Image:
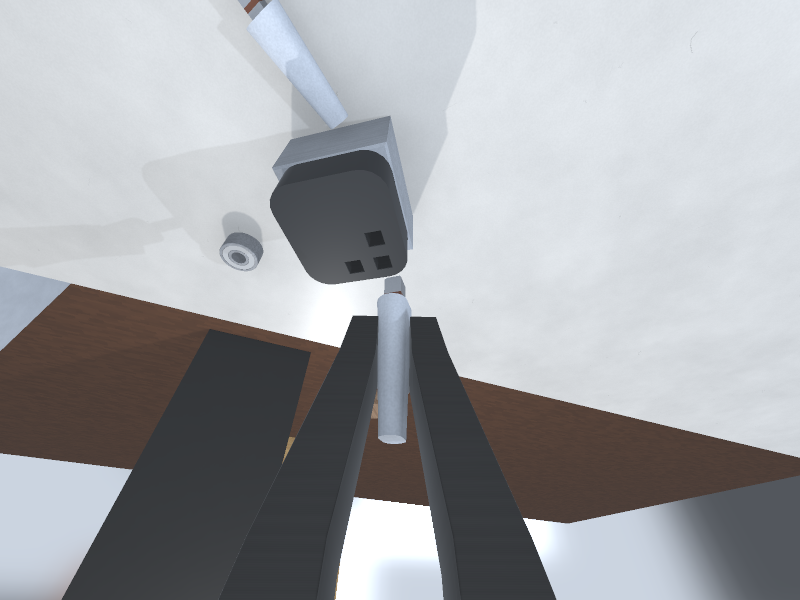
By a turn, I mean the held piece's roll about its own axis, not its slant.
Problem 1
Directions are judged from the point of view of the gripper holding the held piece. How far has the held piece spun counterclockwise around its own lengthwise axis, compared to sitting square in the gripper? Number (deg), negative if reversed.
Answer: 16.8
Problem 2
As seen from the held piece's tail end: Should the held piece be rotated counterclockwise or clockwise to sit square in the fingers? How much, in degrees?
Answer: clockwise, 16.8 deg
